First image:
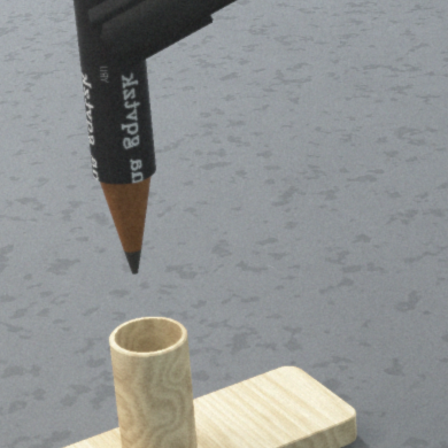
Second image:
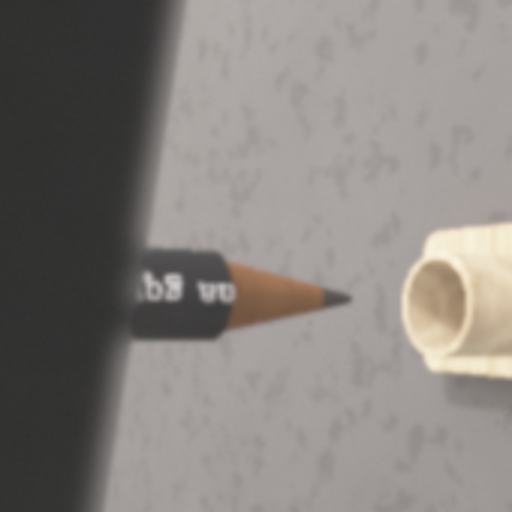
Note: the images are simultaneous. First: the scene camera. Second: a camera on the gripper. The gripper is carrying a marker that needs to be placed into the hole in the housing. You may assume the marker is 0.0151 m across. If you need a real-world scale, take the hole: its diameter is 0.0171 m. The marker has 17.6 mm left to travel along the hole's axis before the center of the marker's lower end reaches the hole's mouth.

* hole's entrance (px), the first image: (148, 335)
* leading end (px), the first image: (135, 272)
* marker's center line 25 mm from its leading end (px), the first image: (125, 178)
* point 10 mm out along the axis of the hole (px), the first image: (144, 299)
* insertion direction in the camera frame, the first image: [0.10, 0.91, 0.39]
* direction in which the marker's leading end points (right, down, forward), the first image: [0.10, 0.91, 0.40]
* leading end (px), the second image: (349, 299)
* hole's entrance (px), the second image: (435, 304)
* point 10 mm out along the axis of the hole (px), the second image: (390, 303)
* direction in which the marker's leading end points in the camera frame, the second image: [0.91, 0.02, 0.42]
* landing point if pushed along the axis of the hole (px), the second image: (429, 301)
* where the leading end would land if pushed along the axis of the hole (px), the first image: (141, 335)
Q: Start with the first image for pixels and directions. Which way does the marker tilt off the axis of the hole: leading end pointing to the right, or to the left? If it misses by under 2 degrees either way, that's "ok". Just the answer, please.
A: ok
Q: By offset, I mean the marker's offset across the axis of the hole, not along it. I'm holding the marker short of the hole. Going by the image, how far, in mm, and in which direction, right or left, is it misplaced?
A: 1.7 mm, left
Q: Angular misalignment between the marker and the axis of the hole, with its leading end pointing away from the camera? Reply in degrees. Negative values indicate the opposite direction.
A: 0
